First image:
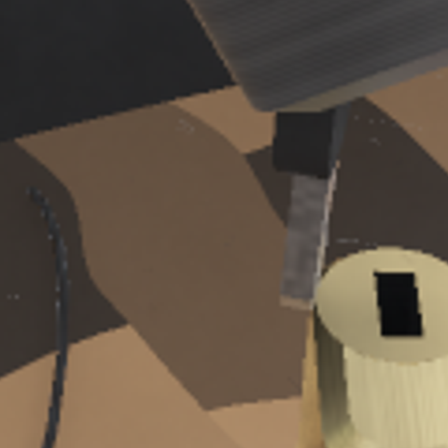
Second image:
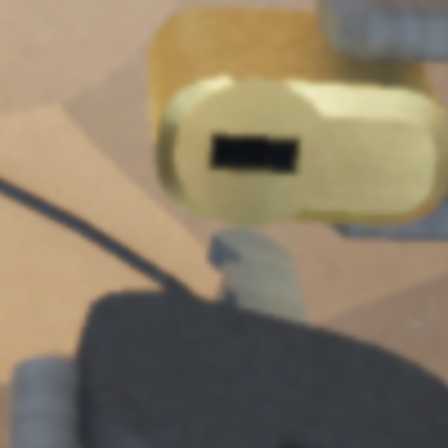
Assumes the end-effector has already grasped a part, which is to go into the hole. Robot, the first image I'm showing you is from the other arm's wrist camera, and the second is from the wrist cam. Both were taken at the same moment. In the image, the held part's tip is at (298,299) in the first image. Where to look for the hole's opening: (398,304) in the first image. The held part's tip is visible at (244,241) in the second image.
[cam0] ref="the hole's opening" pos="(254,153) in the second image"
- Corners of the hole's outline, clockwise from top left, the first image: (373,271), (415,272), (424,338), (381,337)
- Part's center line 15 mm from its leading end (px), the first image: (320,140)
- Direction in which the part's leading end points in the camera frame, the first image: [-0.05, 0.61, 0.79]
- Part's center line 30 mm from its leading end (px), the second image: (281,407)
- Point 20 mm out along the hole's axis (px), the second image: (276,257)
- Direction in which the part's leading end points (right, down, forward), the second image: [0.01, -0.51, 0.86]
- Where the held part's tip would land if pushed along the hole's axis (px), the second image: (244,240)
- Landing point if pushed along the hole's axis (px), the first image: (298,301)
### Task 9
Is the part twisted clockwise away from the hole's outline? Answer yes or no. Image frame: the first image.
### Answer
Yes
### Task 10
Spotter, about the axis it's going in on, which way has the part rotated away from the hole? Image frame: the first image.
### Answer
Clockwise
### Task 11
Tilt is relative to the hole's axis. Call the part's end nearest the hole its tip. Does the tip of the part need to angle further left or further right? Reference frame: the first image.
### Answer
Further right
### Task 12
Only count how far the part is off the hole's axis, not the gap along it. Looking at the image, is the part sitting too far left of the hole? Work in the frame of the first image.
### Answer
Yes
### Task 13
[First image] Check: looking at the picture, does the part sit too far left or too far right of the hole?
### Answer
Too far left
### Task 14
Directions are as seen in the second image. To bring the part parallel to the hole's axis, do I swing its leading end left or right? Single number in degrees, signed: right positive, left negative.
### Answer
1
